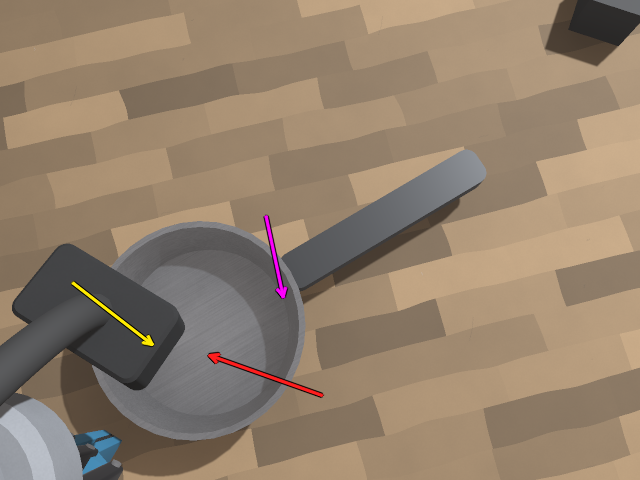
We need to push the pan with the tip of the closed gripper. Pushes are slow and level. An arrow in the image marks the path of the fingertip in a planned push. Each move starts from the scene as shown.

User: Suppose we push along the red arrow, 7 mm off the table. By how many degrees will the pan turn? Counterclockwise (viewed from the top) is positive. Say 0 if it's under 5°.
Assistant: -27

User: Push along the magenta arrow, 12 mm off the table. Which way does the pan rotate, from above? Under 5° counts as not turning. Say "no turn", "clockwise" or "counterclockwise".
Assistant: clockwise
